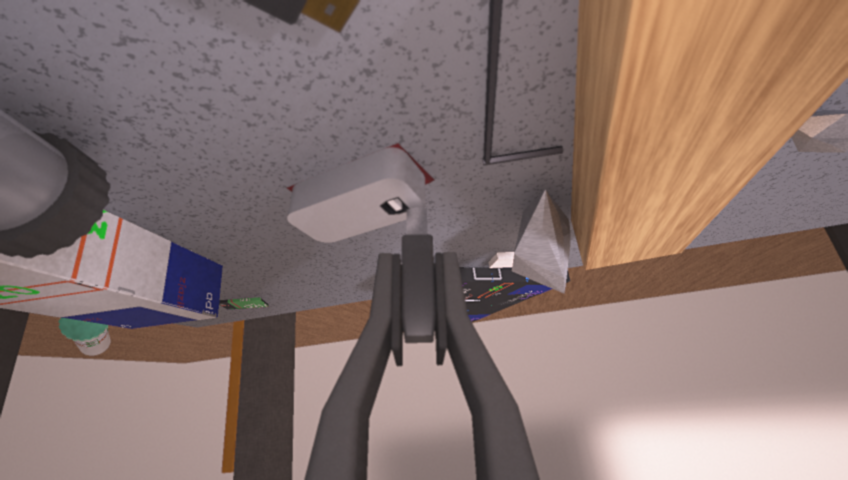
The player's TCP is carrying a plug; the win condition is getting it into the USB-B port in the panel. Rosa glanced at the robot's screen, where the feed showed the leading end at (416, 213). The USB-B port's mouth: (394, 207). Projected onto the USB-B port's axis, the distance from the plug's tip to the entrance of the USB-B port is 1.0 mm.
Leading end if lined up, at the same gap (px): (394, 209)
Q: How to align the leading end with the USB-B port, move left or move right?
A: Left
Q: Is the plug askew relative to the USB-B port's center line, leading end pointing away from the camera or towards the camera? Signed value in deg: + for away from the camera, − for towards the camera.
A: 0.0
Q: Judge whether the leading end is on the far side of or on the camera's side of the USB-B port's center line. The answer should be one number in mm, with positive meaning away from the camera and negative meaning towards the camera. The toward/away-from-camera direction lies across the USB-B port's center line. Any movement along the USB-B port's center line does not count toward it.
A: 2.4
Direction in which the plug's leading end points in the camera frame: [-0.02, -0.86, 0.50]
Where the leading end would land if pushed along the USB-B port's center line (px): (416, 210)
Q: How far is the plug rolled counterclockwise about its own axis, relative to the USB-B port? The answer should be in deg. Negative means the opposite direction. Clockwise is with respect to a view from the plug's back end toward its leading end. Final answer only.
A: -27.4
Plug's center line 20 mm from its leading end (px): (417, 261)
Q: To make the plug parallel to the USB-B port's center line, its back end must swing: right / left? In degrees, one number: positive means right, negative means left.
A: 0.0
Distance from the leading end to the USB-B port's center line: 8.5 mm
